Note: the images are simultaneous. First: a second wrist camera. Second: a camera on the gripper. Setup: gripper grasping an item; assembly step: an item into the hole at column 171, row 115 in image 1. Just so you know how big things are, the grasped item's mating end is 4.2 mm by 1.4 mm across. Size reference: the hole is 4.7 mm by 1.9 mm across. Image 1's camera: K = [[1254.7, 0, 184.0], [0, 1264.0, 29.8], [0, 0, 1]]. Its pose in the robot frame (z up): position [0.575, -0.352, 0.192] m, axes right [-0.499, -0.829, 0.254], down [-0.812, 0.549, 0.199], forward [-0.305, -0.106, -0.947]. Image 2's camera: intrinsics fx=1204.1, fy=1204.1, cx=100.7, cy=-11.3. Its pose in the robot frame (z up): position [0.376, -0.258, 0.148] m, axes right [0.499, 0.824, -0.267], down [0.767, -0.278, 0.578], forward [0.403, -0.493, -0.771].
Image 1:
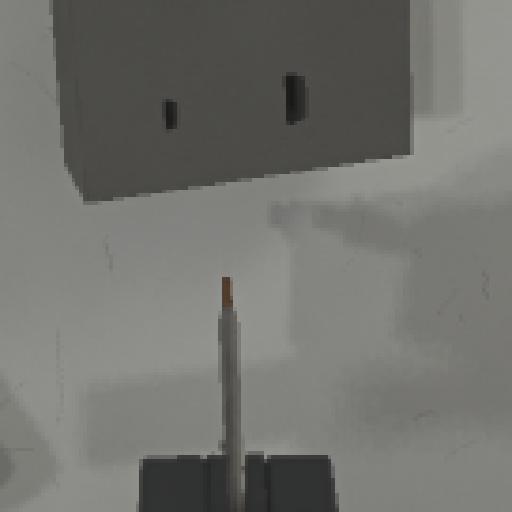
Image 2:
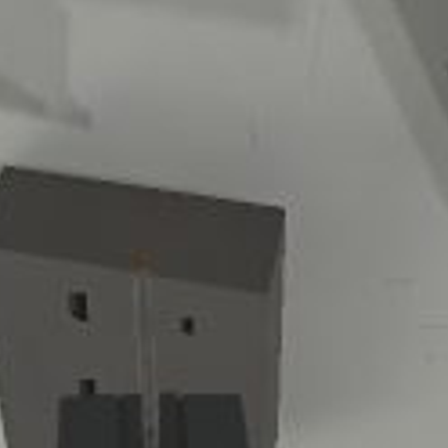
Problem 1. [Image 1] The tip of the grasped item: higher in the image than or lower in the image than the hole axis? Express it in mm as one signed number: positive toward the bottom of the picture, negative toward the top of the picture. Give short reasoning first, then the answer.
Tip at (226,287), hole at (171,115)
Gap along the axis ≈ 6.7 mm
Pushed straight in, it lands at (214,270)
Its miss has a component of 158.3 px toward the bottom of the picture
Scale that way ≈ 6.42 px/mm
Offset = 158.3 / 6.42 = 24.7 mm
Answer: 24.7
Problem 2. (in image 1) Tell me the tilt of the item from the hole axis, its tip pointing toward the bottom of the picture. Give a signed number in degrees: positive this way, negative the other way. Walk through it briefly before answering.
Tip at (226,287)
30 mm back along its center line: (232,431)
If it were straight, that would be at (295,382)
The difference has a component of 47.9 px toward the bottom of the picture
At about 7.4 px/mm, that's 47.9 / 7.4 = 6.5 mm
Its tail end leans asin(6.5 / 30) = 13° that way, so its tip points toward the top of the picture
Answer: -13
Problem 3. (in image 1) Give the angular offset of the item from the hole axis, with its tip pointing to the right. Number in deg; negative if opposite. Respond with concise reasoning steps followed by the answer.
Tip at (226,287)
30 mm back along its center line: (232,431)
If it were straight, that would be at (295,382)
The difference has a component of 58.6 px to the left
At about 7.69 px/mm, that's 58.6 / 7.69 = 7.6 mm
Its tail end leans asin(7.6 / 30) = 15° that way, so its tip points to the right
Answer: 15
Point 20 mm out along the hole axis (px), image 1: (208,155)
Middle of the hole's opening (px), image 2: (187,326)
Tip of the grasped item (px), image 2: (141,250)
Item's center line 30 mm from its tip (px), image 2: (147,389)
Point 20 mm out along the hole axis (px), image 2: (160,427)
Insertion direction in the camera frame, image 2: [0.27, -0.58, 0.77]
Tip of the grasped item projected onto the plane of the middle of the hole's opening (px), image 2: (152,218)
